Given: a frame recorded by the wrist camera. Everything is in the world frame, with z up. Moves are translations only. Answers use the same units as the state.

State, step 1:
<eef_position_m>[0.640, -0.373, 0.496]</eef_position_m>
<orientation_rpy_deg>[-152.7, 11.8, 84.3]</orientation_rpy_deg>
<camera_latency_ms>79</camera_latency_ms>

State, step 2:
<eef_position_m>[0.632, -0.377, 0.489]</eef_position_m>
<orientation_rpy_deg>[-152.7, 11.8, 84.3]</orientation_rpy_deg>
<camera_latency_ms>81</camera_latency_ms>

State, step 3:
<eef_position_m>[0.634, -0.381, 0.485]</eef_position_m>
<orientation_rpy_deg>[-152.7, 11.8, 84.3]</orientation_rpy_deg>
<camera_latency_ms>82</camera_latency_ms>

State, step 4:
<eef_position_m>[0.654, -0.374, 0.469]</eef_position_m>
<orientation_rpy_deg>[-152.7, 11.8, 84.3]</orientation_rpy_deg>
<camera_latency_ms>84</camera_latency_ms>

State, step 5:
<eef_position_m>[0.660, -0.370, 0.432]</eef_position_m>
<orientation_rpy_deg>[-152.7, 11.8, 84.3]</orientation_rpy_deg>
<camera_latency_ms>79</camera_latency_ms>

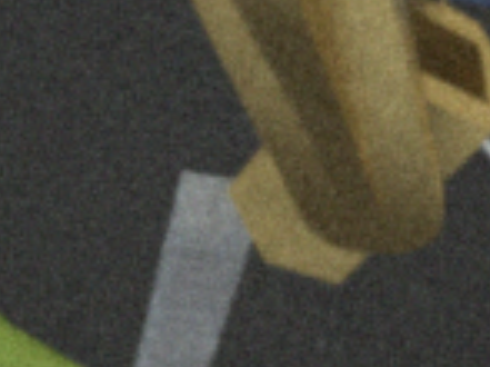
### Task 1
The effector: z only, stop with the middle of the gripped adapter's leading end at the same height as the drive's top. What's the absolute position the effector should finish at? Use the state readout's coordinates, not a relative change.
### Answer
[0.660, -0.370, 0.426]
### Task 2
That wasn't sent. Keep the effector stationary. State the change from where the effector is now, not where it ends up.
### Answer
[0.000, 0.000, 0.000]
